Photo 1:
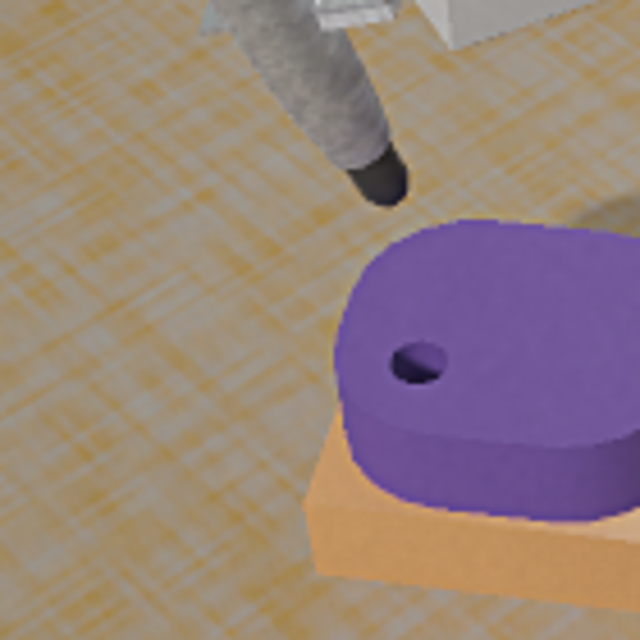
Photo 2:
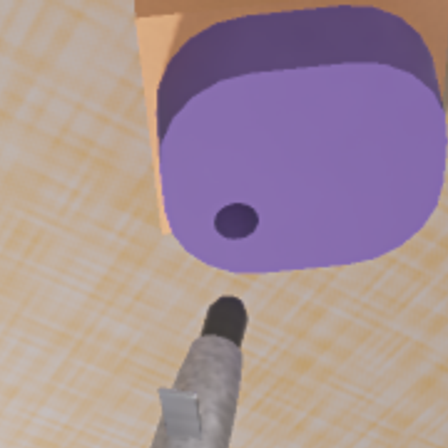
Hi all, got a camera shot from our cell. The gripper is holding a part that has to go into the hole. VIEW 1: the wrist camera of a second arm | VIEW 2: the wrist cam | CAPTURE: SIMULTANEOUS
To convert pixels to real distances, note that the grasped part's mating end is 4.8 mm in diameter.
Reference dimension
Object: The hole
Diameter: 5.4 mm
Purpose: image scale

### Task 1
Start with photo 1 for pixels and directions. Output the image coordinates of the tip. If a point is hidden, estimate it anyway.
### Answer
(392, 194)

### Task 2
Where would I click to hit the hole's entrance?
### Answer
(419, 362)

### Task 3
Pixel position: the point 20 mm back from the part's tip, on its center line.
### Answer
(293, 38)

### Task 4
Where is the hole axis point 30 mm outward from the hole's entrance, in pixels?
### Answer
(386, 114)

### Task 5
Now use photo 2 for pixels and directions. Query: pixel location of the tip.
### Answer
(230, 304)

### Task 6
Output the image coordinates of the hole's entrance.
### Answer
(236, 221)

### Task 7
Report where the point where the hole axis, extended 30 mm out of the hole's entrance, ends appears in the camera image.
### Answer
(254, 406)

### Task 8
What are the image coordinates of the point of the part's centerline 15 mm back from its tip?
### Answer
(199, 413)

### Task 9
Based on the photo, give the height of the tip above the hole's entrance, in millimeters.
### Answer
17.6 mm

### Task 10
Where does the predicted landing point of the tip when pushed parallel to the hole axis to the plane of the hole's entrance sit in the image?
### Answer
(221, 199)

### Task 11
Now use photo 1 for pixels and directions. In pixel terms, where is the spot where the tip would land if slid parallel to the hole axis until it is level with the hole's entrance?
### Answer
(410, 334)

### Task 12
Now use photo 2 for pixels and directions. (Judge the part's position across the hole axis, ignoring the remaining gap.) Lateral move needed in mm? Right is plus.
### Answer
1.6 mm

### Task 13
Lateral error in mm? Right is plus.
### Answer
-1.6 mm

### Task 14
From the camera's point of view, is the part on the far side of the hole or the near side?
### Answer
The near side

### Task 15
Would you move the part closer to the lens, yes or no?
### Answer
No

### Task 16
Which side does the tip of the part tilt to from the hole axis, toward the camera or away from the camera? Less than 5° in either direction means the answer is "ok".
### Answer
toward

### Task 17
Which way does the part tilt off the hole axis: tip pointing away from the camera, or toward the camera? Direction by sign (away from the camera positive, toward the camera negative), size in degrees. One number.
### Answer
-7

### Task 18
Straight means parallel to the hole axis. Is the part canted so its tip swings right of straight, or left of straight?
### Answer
Right

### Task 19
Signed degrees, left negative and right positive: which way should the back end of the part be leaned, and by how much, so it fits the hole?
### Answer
+17°
